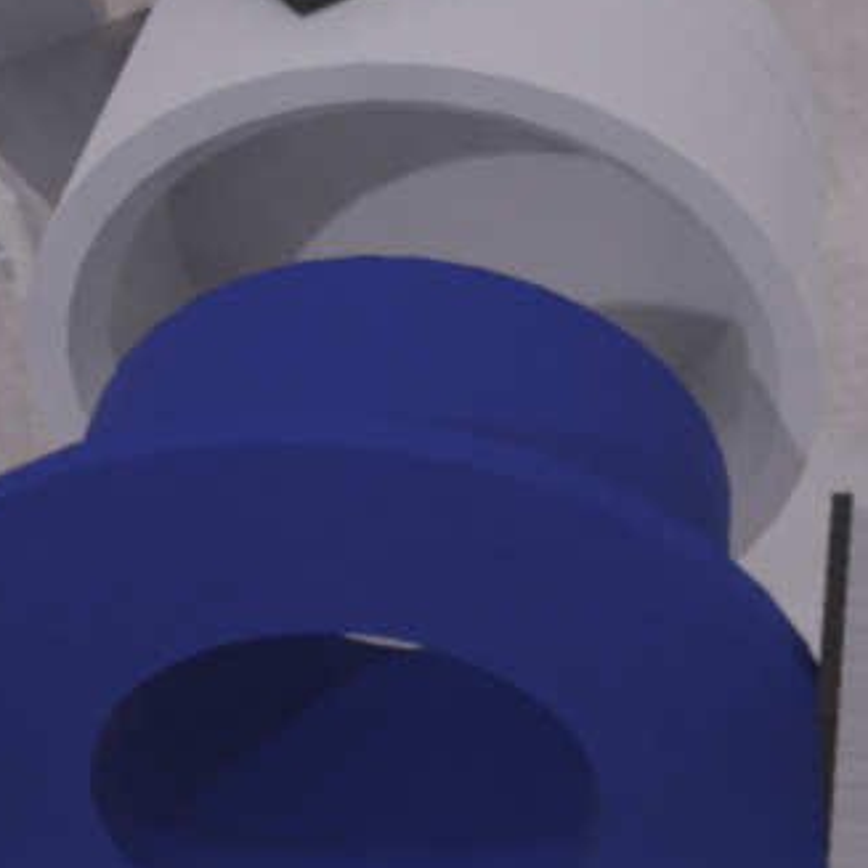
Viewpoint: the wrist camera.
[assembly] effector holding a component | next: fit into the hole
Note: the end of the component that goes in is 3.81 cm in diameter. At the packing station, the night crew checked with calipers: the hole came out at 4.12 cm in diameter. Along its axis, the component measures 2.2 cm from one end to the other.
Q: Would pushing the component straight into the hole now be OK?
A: Yes. It's lined up and straight, so push it straight in.

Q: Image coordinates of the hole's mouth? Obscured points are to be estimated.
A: (429, 388)

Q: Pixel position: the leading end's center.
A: (414, 502)

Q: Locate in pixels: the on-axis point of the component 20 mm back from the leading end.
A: (355, 776)

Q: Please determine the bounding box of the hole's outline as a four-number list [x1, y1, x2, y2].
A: [102, 129, 748, 606]

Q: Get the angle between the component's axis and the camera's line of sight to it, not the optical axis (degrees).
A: 46°

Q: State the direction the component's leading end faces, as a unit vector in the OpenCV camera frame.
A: [-0.03, -0.59, 0.81]

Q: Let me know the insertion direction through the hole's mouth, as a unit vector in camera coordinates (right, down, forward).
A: [-0.03, -0.59, 0.81]

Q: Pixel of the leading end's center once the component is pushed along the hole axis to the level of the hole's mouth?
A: (440, 379)
